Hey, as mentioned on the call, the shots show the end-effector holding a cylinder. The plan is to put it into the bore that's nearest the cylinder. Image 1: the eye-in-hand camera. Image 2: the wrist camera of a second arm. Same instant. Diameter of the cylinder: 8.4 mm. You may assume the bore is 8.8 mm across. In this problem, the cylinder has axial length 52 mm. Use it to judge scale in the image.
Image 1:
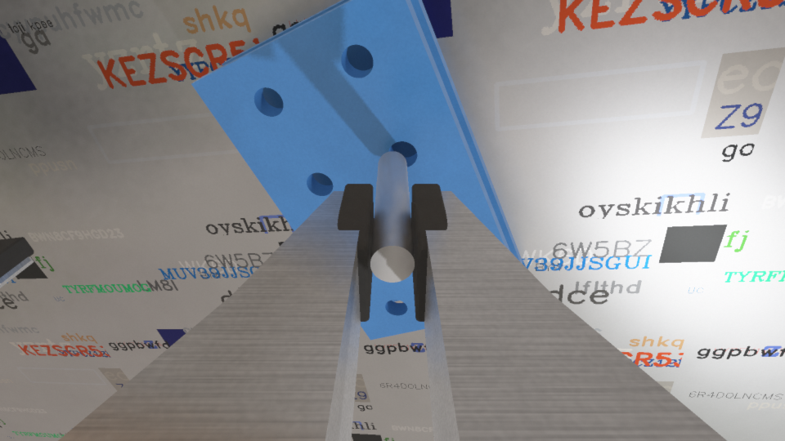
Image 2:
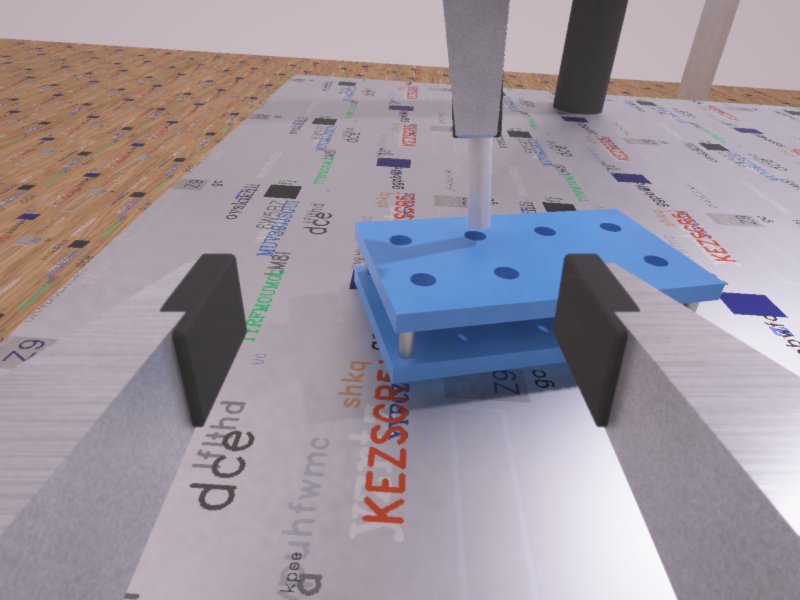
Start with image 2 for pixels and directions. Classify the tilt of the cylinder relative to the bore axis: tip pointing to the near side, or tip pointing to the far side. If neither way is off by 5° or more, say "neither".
Near side
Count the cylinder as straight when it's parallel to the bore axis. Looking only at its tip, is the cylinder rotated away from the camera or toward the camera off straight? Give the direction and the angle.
Toward the camera, 8°
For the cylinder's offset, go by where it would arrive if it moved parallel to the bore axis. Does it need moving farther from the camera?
Yes.
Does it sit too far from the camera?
No.
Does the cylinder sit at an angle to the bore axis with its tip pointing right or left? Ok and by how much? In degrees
7° right
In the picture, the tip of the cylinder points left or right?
right
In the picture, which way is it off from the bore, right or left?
right
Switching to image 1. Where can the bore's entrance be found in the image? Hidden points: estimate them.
(402, 154)
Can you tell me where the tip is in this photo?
(392, 164)
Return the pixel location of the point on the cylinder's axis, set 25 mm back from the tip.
(392, 202)
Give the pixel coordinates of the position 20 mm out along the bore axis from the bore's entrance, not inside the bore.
(393, 189)
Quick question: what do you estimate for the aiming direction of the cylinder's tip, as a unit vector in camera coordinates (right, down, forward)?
[0.00, -0.48, 0.88]
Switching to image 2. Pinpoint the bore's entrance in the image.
(475, 235)
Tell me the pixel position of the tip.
(478, 226)
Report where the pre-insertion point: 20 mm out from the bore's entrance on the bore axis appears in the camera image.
(482, 185)
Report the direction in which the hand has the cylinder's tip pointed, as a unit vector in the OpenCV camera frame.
[0.04, 0.92, 0.39]
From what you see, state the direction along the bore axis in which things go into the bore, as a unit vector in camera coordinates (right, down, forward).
[-0.06, 0.85, 0.53]
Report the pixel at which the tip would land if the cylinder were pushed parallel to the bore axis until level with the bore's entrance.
(477, 238)
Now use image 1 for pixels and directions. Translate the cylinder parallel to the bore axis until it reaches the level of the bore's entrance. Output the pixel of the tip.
(394, 157)
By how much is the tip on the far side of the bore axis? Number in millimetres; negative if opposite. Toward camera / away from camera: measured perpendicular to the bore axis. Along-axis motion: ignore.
1
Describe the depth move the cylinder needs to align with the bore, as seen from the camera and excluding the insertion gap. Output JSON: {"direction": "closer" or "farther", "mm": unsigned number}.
{"direction": "closer", "mm": 1}
